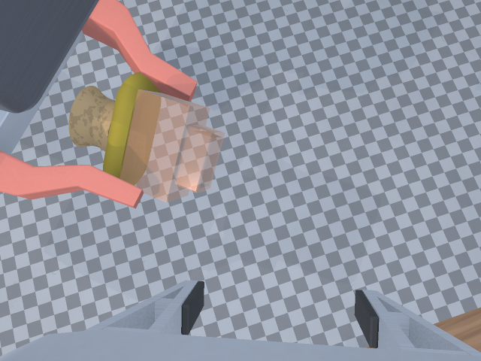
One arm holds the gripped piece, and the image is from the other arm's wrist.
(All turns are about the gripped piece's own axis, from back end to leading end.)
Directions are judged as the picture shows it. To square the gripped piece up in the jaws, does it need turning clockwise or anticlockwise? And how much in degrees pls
Clockwise, 27.0°
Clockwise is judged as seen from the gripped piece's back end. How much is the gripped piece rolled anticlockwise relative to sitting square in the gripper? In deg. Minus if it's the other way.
-27.0
